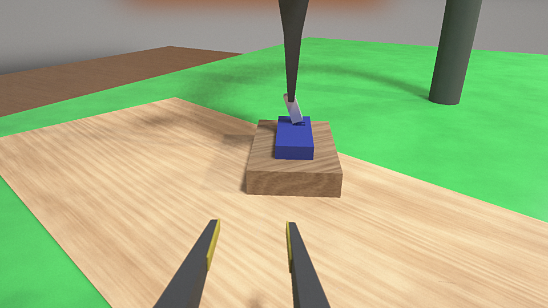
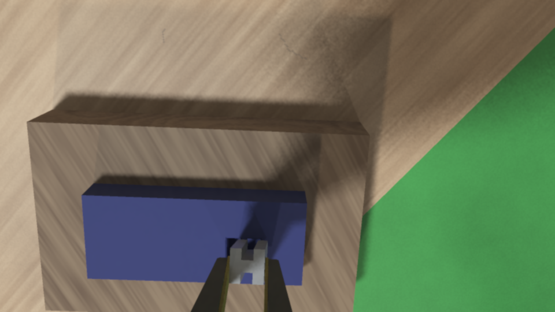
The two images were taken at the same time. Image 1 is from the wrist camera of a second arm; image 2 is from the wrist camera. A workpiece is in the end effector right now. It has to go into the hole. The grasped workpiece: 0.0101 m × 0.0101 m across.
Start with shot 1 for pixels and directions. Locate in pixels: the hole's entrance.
[298, 123]
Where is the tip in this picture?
[297, 120]
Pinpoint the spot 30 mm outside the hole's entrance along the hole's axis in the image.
[299, 92]
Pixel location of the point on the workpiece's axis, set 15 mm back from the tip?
[292, 105]
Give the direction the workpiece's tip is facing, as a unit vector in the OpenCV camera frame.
[0.34, 0.85, 0.41]
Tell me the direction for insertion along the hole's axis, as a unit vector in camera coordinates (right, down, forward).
[-0.01, 0.91, 0.42]
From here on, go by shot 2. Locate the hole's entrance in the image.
[243, 254]
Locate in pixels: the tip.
[252, 254]
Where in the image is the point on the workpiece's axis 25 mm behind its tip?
[247, 265]
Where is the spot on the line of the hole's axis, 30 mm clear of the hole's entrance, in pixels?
[237, 302]
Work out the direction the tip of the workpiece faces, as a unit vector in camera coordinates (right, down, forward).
[0.01, 0.06, 1.00]
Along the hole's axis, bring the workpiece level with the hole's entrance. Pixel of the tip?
[252, 252]
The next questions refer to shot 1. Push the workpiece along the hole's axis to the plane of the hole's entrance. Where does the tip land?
[297, 122]
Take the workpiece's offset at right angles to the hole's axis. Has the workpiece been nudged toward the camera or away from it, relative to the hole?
Away from it
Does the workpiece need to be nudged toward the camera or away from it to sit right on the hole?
Toward it
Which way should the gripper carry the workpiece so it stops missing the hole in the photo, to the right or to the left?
It should carry it to the right.
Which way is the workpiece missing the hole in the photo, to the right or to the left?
It's missing it to the left.
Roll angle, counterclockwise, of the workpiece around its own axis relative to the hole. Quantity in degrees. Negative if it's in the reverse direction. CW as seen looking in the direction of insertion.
0
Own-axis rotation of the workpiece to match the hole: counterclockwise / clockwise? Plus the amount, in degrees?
0°
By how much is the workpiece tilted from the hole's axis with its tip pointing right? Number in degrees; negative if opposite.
20
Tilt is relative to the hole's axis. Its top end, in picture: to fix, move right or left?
right
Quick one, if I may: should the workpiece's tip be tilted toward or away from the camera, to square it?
Toward
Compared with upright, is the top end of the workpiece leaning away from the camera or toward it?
toward
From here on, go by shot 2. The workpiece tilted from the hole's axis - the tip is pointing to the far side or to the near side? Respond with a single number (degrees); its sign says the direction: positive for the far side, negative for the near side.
20
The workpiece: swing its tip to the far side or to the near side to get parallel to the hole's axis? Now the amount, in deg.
near side, 20°
